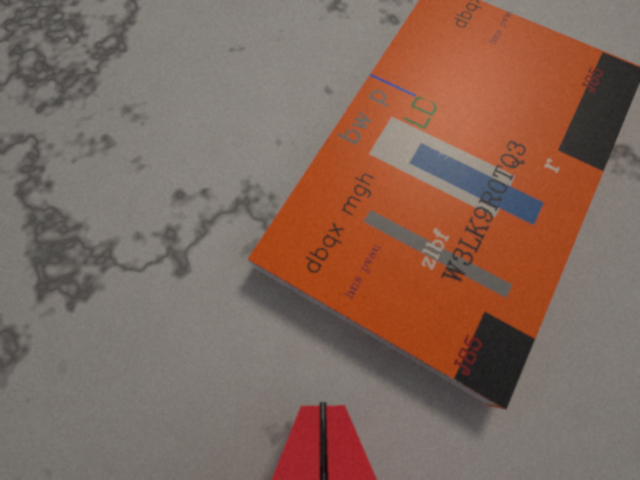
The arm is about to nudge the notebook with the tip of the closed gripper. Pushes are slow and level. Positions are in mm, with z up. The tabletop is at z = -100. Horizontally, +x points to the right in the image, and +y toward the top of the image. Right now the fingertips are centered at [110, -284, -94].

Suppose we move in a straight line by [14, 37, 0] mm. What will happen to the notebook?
It slides along with almost no turn.

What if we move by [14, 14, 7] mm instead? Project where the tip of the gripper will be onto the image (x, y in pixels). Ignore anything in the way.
[373, 367]

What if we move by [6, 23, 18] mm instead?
[346, 331]

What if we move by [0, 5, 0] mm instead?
[323, 401]
